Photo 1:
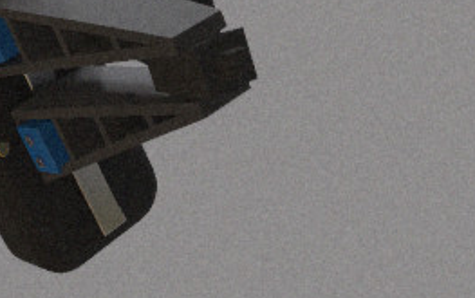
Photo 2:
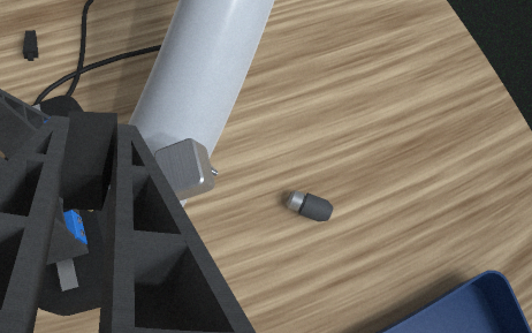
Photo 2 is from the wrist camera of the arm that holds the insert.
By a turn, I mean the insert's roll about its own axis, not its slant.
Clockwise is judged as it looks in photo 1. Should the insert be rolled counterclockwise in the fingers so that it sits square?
Yes
